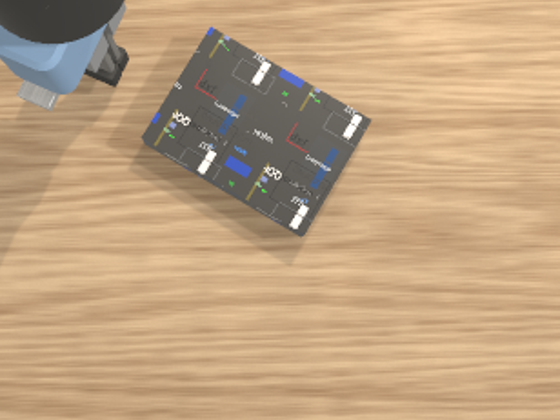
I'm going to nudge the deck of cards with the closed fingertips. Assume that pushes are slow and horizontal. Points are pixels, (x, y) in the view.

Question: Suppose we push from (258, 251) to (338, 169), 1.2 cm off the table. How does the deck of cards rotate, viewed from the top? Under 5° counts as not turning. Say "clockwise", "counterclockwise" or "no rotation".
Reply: counterclockwise
